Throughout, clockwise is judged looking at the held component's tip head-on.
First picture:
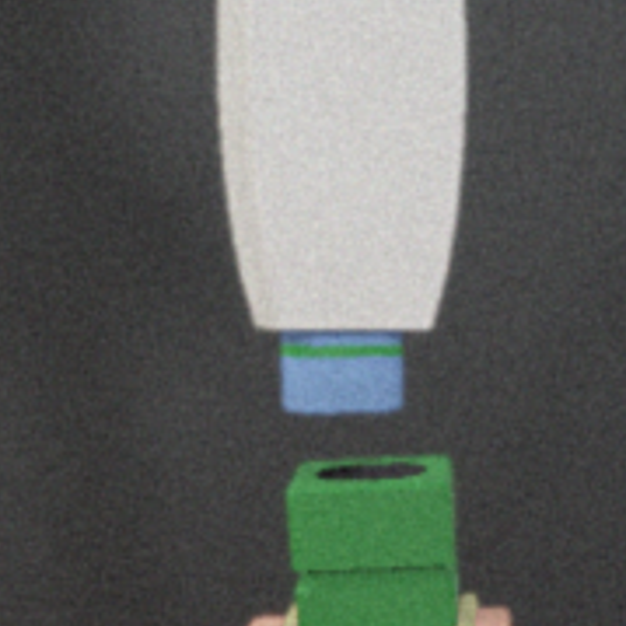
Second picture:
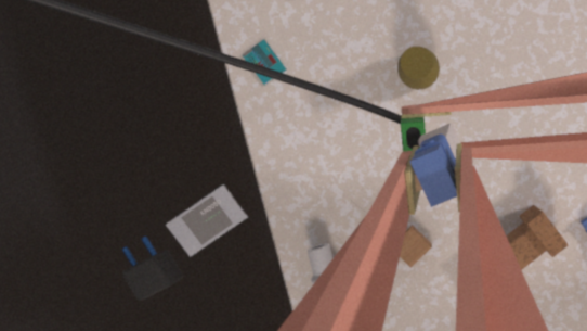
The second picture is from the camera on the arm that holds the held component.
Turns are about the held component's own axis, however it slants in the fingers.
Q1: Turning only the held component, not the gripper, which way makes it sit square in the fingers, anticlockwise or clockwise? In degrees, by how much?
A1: anticlockwise, 20°
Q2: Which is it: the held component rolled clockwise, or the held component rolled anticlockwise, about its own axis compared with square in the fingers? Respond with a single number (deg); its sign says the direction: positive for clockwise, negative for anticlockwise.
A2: 20
